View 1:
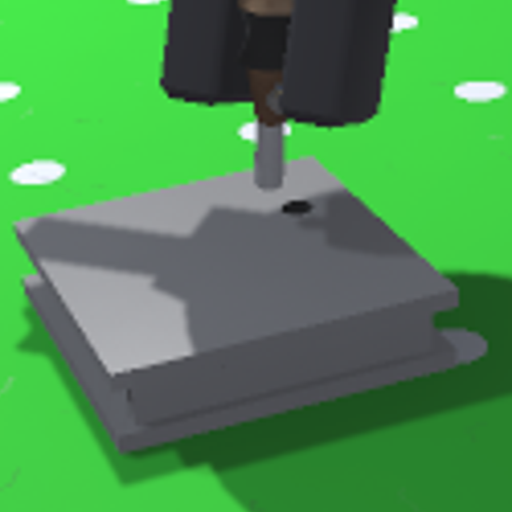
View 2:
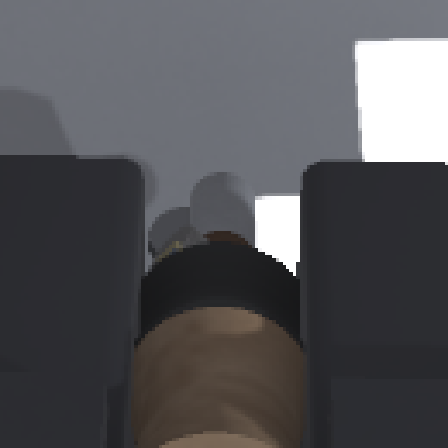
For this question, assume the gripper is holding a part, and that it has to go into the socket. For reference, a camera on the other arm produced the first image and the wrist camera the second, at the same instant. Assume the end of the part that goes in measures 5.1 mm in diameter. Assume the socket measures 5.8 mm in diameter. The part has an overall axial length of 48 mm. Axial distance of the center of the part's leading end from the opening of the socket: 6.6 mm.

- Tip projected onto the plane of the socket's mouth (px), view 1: (270, 218)
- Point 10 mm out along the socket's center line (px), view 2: (188, 285)
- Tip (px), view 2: (222, 202)
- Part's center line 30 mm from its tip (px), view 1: (274, 15)
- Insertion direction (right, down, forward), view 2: [-0.07, -0.31, 0.95]

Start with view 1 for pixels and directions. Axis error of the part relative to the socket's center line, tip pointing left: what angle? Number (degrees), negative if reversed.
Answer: 4.8
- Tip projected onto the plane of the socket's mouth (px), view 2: (217, 175)
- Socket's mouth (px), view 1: (297, 207)
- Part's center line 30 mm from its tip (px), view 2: (218, 379)

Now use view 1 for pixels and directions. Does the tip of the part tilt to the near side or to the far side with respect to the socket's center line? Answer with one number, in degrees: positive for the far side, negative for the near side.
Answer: -1.3

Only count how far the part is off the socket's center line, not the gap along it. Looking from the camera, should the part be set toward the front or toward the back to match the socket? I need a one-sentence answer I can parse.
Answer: It should be set toward the back.
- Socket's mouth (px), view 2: (183, 240)
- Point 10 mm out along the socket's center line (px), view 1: (294, 155)
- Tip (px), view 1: (268, 184)

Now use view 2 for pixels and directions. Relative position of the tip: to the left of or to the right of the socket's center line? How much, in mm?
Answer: Right, 3.5 mm

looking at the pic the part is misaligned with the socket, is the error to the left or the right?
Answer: to the right
